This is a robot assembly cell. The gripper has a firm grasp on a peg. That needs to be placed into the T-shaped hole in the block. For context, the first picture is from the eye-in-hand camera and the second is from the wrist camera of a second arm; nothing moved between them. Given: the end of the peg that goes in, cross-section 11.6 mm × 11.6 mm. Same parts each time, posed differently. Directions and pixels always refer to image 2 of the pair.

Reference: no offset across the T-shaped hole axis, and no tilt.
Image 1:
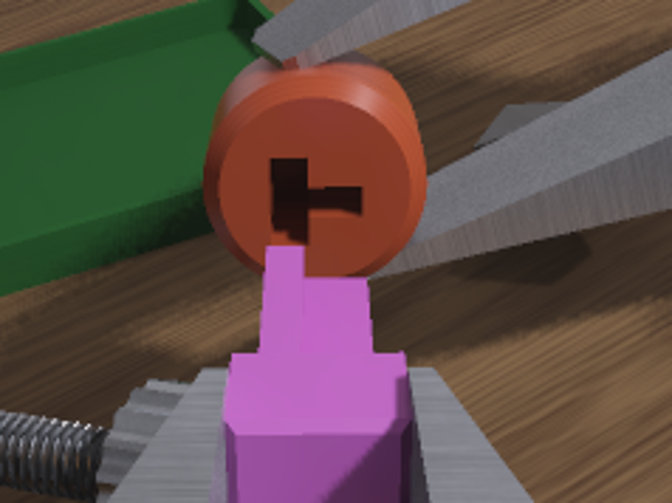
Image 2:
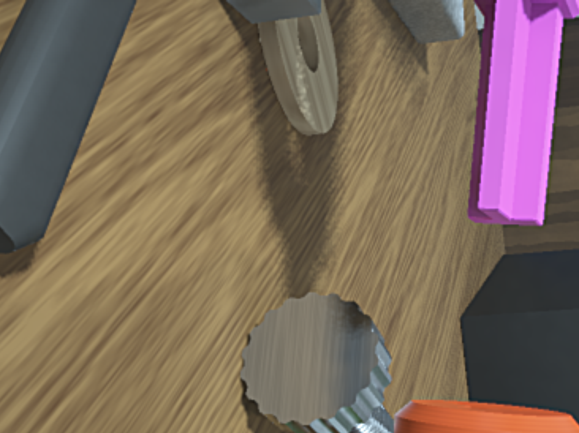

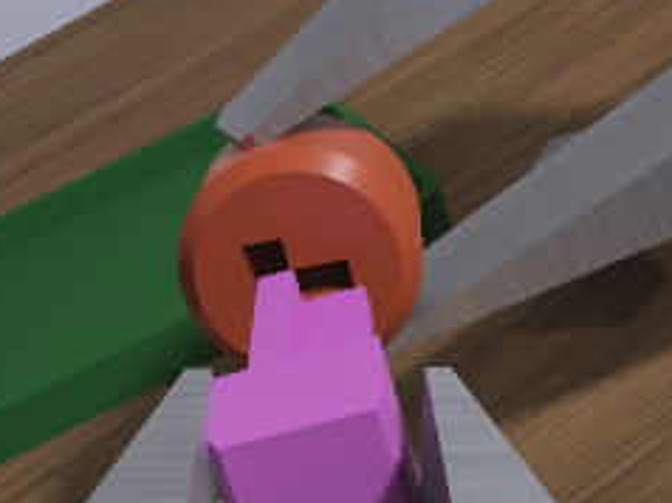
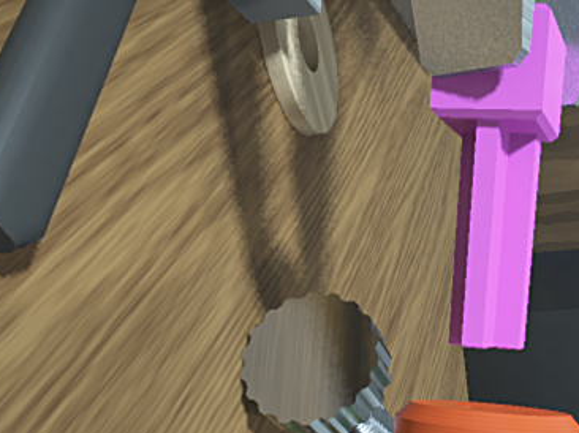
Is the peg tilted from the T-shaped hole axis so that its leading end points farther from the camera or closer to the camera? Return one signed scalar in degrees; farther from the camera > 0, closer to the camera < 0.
3
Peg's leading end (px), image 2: (480, 347)
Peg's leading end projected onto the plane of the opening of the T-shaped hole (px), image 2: (475, 407)

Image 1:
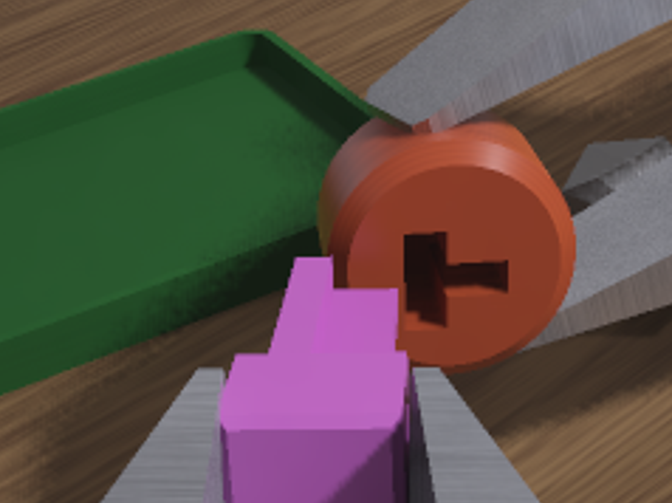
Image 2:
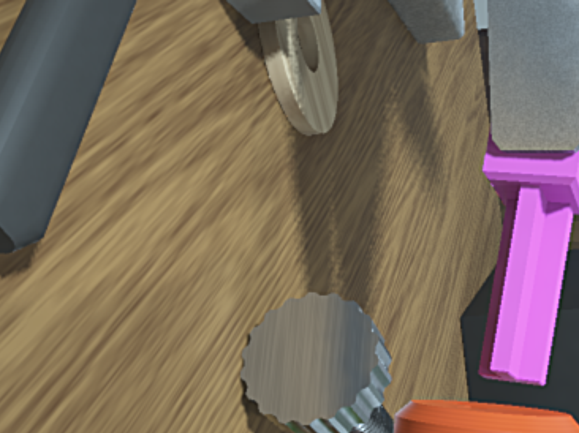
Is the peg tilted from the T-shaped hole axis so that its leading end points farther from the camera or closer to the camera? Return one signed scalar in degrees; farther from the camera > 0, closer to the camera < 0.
-8
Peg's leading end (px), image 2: (506, 377)
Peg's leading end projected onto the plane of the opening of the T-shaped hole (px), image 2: (504, 404)

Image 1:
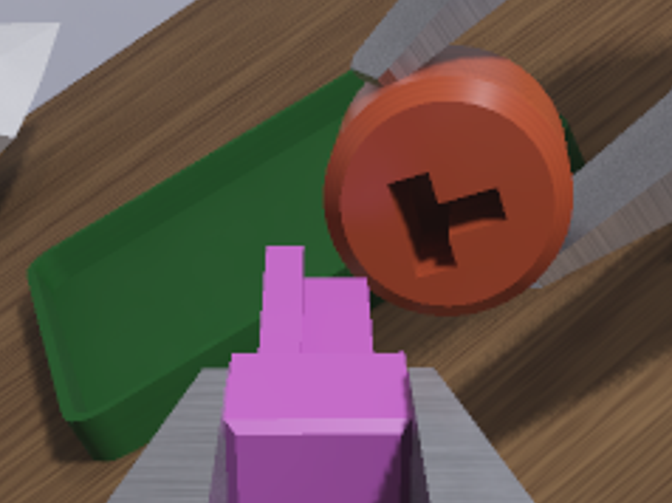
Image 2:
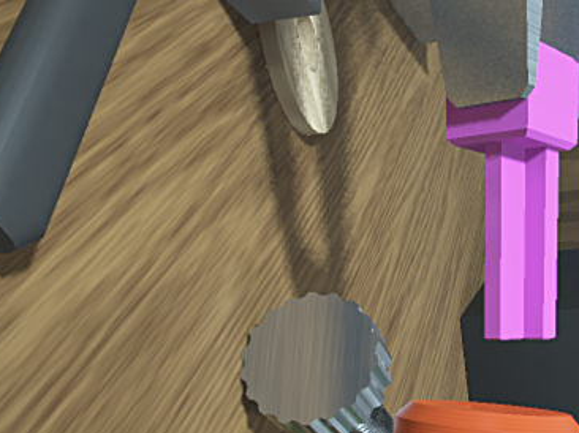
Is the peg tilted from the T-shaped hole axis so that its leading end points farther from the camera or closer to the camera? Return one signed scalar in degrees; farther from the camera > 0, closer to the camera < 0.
4
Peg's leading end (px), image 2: (510, 338)
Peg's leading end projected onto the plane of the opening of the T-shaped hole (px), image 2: (504, 404)

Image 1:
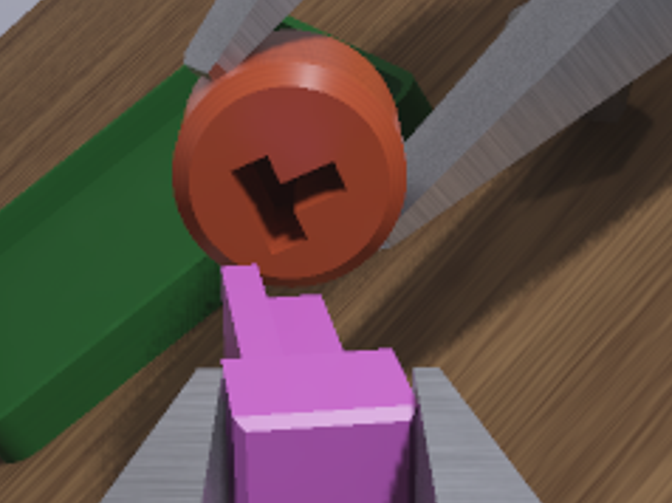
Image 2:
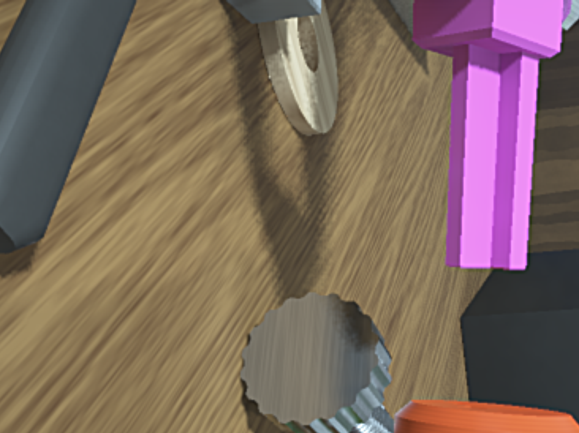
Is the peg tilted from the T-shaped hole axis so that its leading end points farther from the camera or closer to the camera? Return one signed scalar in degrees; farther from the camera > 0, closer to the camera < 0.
8
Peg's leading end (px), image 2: (476, 267)
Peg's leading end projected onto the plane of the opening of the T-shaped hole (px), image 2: (464, 403)

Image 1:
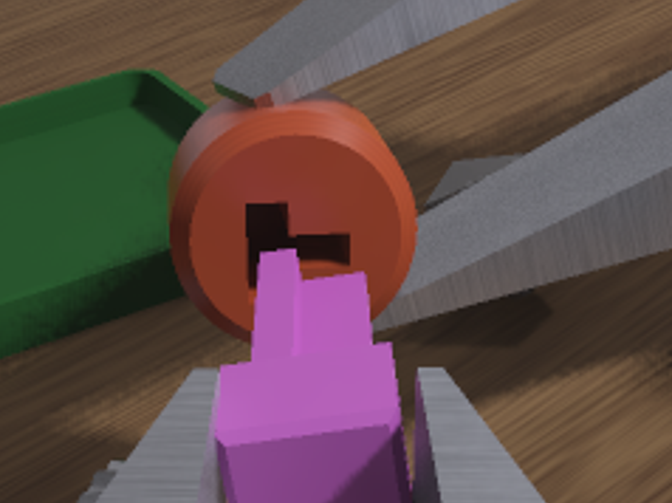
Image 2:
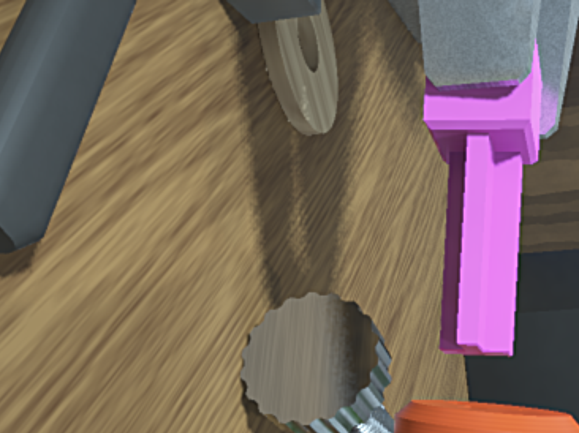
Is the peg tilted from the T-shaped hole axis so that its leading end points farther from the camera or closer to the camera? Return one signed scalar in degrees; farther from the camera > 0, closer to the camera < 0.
-7
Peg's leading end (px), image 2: (472, 350)
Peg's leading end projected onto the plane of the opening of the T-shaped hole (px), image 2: (467, 405)
